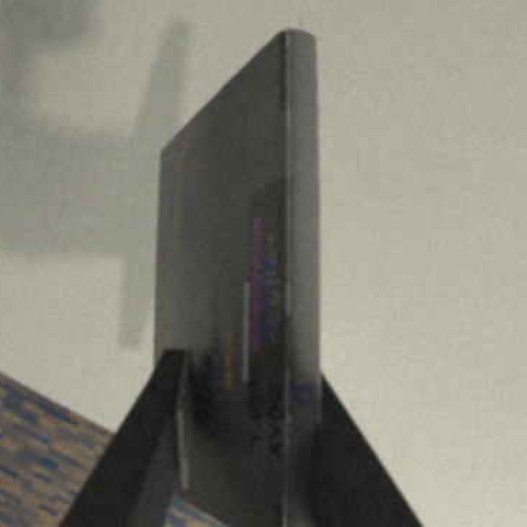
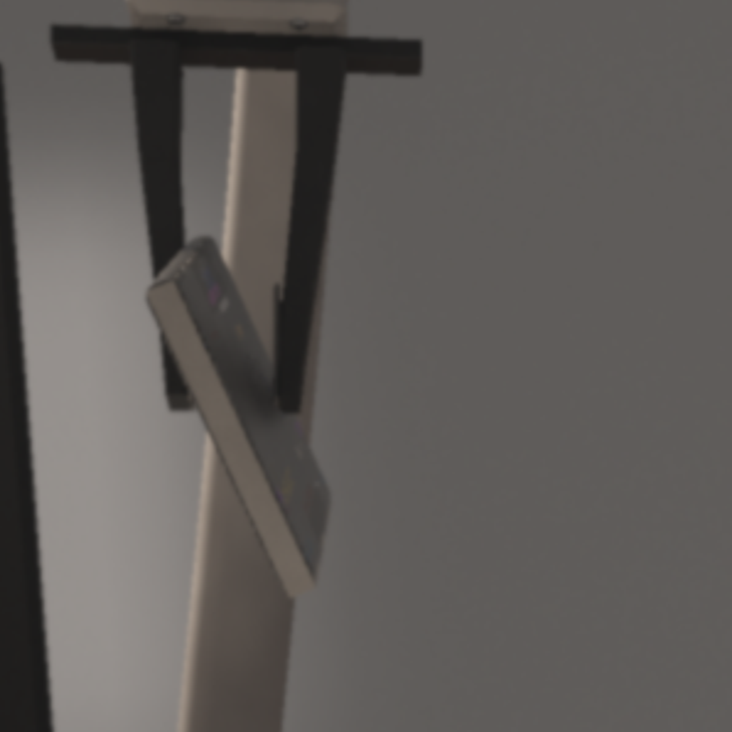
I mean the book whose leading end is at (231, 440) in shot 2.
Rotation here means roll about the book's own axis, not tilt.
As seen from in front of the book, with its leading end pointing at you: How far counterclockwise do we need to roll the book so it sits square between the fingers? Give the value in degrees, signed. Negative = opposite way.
-24
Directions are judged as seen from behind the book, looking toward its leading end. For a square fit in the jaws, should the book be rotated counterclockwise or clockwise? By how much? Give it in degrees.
24° counterclockwise
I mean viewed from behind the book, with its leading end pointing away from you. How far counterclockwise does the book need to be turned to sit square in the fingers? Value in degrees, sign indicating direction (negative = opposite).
+24
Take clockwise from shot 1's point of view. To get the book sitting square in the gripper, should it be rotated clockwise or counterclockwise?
Counterclockwise
